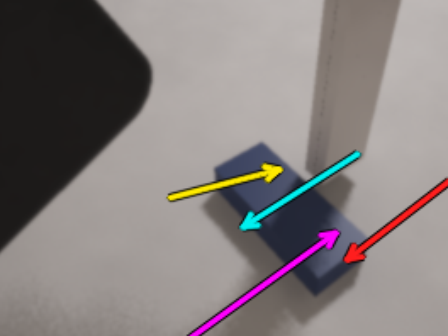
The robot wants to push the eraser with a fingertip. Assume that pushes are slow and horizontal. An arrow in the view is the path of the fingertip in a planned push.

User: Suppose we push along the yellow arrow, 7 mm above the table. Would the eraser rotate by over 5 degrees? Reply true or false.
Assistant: true
